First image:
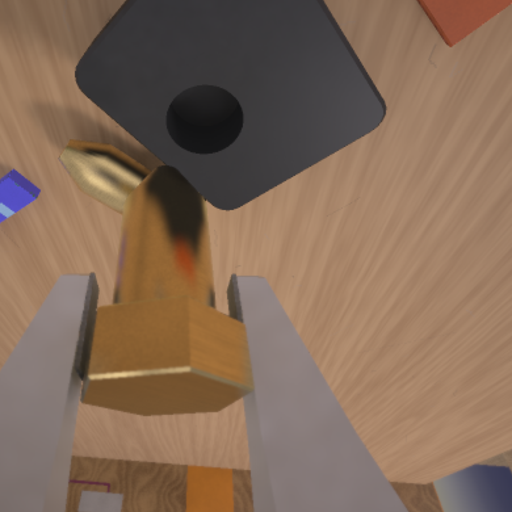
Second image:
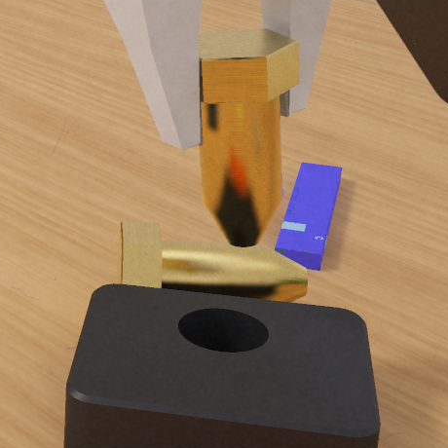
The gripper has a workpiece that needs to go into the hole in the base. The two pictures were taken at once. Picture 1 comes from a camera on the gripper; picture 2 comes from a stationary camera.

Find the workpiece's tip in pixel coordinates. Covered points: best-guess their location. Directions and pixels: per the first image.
[165, 176]
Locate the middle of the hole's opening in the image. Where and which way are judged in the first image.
[204, 122]
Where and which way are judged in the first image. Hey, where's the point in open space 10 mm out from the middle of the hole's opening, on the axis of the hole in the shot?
[204, 138]
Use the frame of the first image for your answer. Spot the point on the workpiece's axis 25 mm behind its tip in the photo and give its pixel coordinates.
[164, 244]
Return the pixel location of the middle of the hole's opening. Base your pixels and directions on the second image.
[223, 329]
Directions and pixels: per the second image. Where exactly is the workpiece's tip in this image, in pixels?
[243, 240]
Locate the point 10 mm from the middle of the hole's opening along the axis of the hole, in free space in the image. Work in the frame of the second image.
[225, 298]
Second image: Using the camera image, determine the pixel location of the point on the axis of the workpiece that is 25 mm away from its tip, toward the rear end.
[240, 161]
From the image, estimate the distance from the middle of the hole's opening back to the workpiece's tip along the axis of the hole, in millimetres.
23.6
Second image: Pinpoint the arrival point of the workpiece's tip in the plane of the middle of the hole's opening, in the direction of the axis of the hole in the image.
[237, 312]
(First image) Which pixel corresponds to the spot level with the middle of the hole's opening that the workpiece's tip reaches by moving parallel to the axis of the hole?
[171, 134]
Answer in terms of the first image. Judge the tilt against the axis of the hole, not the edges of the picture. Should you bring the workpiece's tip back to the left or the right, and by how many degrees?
The right, 5°
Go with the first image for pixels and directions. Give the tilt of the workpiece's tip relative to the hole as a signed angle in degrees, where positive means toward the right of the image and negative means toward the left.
-5°
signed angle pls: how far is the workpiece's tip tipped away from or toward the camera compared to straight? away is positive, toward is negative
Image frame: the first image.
-5°
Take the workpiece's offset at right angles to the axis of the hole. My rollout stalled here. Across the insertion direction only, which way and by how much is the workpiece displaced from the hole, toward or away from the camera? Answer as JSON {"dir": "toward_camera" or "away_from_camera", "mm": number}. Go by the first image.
{"dir": "away_from_camera", "mm": 5.8}
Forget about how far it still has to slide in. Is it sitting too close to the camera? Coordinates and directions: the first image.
No
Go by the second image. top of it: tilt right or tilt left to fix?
right
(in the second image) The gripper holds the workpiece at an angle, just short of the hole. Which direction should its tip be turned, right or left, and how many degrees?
Left, 7 degrees
